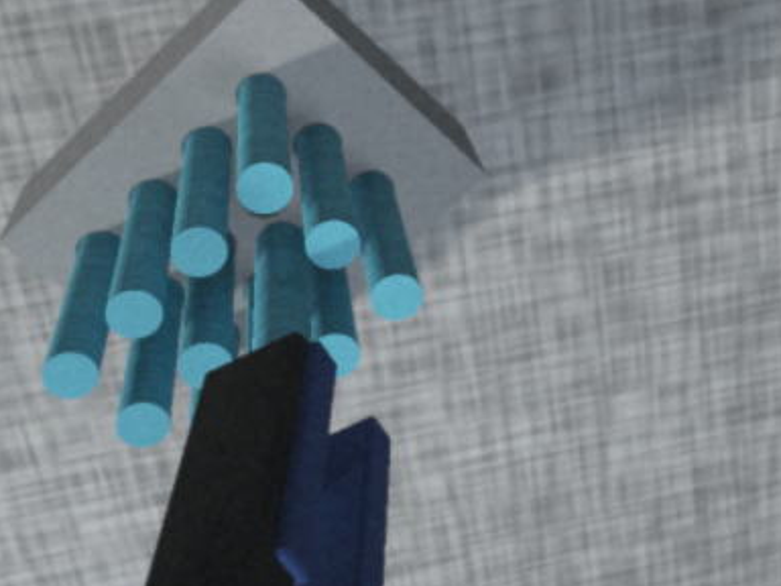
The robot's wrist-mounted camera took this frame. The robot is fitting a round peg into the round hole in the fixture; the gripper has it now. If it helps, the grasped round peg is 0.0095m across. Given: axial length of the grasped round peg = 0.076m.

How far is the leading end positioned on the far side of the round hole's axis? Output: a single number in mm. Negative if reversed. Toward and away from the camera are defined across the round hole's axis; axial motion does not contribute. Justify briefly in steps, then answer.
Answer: Leading end at [281, 243], round hole at [265, 196]
Gap along the axis ≈ 25.9 mm
Pushed straight in, it lands at [278, 189]
Its miss has a component of 6.8 px to the near side
Scale that way ≈ 4.25 px/mm
Offset = 6.8 / 4.25 = 1.6 mm
Answer: -1.6
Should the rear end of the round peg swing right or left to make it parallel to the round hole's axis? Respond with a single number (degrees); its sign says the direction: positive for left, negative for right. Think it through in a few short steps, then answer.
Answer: Leading end at [281, 243]
30 mm back along its center line: [281, 317]
If it were straight, that would be at [285, 322]
The difference has a component of 3.2 px left
At about 5.99 px/mm, that's 3.2 / 5.99 = 0.5 mm
Its rear end leans asin(0.5 / 30) = 1° that way, so its leading end points right
Answer: -1
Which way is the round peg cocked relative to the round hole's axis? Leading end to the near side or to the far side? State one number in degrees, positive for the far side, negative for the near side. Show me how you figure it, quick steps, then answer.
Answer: If it were straight, the round peg would be seen about 27° from end-on
It's seen about 25° from end-on
Its rear end leans 27 - 25 = 2° to the near side, so its leading end points to the far side
Answer: 2
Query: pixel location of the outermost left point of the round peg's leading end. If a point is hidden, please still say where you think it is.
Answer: [256, 244]
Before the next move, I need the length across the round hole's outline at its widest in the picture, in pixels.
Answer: 47
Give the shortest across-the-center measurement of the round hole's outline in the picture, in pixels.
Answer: 42
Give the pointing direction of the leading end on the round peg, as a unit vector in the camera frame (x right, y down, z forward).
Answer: [-0.19, -0.33, 0.93]
